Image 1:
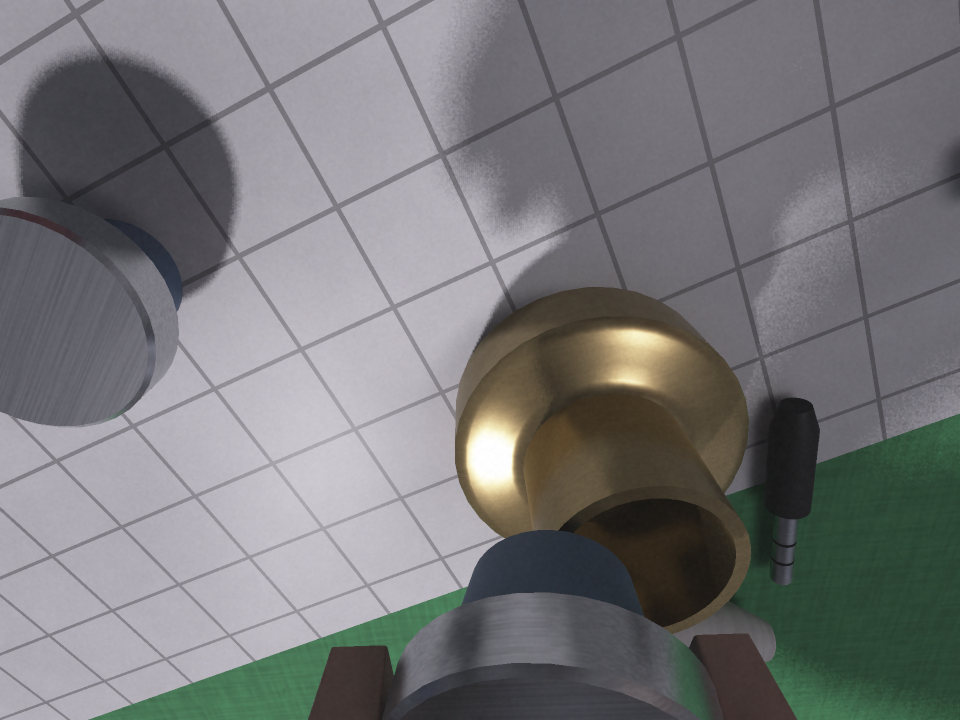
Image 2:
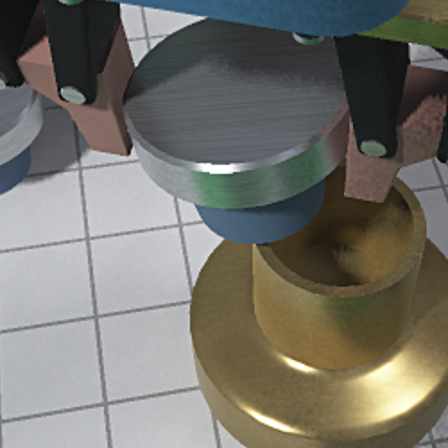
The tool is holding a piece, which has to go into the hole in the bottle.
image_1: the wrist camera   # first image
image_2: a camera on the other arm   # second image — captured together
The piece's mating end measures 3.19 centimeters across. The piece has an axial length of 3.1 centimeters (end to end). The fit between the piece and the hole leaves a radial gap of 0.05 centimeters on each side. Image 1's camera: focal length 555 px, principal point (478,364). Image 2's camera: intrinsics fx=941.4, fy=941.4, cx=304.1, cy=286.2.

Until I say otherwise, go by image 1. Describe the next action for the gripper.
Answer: Swing the piece's rear end 8° right and 4° farther from the camera, pivoting on its leading end. Move the piece 17.0 mm right and 5.1 mm farther from the camera. Then push it straight in.
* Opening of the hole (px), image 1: (644,569)
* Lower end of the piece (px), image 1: (550,593)
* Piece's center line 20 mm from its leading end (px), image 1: (550,705)
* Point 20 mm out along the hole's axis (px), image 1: (683,673)
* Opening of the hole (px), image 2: (339,223)
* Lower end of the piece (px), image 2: (260,193)
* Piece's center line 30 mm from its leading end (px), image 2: (238,87)
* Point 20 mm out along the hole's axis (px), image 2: (345,163)
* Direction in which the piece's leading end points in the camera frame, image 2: [0.10, 0.59, 0.80]
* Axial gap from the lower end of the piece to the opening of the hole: 4.9 mm
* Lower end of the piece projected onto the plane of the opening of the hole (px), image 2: (260,207)
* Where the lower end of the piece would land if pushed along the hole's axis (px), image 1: (547,571)
